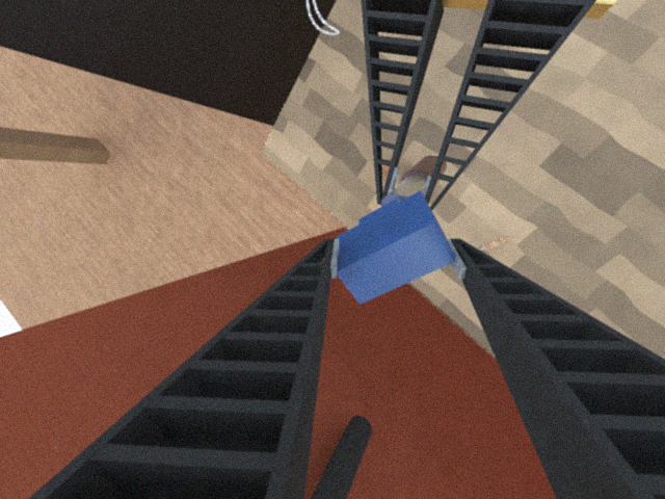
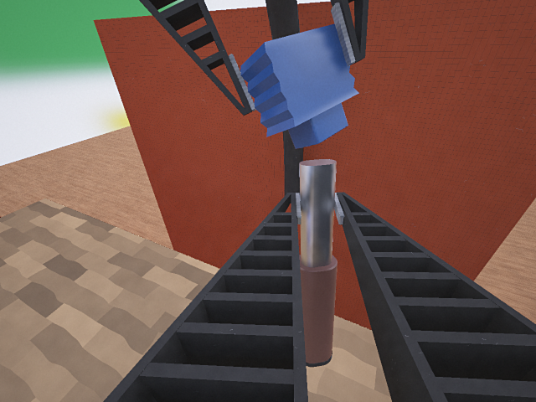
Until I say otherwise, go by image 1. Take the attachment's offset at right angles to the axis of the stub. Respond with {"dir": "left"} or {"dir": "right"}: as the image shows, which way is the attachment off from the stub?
{"dir": "left"}
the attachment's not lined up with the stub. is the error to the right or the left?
to the left
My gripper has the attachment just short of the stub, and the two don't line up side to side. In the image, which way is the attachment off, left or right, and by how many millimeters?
Left, 3.0 mm
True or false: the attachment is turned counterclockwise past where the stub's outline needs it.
True
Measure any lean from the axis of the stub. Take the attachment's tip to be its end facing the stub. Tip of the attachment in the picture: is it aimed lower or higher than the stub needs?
higher
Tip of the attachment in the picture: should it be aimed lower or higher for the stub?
lower
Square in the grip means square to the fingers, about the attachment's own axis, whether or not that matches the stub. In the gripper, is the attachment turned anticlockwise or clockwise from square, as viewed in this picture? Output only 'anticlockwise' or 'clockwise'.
anticlockwise
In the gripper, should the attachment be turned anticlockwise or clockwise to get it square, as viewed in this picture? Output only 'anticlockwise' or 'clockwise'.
clockwise
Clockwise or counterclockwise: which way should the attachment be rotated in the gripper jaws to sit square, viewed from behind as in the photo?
Clockwise
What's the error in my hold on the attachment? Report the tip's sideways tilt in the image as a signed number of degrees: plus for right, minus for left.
-20.0°
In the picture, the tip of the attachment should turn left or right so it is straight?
right
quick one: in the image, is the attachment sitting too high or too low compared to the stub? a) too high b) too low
b
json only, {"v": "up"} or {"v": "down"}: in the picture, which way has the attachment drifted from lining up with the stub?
{"v": "down"}
